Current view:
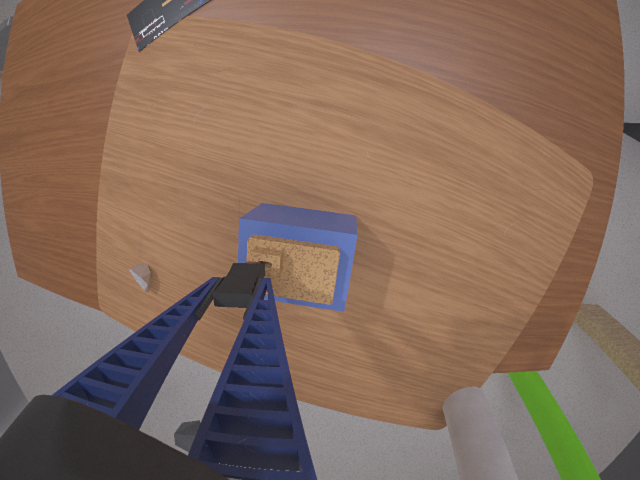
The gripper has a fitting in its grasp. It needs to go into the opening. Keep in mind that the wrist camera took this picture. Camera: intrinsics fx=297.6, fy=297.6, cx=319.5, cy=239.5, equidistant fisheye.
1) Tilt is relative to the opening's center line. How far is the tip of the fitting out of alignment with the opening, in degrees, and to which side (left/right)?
5.7 degrees, left

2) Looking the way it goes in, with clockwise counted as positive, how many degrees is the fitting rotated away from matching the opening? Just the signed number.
-6.7

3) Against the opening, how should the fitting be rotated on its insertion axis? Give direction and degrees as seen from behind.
Clockwise 6.7°

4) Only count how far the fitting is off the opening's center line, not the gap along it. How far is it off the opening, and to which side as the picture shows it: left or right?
8.7 mm to the left

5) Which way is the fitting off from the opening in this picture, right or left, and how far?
Left, 8.7 mm
